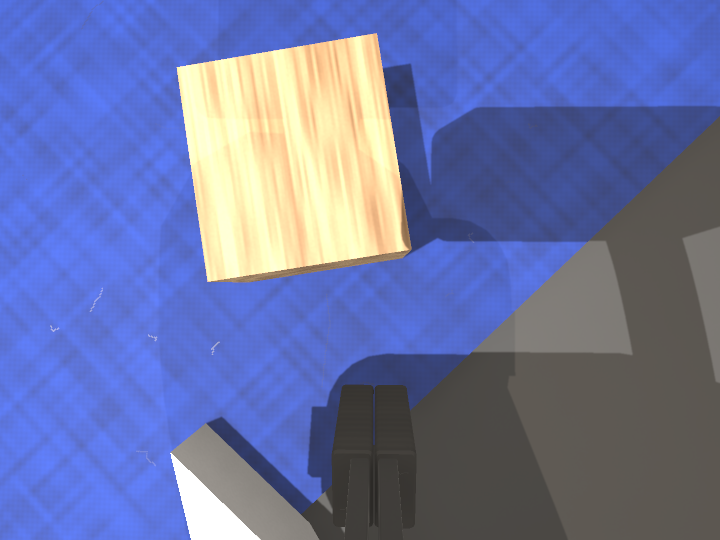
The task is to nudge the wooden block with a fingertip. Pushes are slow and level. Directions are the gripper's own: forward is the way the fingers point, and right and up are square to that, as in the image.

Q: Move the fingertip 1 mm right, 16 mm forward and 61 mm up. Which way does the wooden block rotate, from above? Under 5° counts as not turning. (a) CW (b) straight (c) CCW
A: c
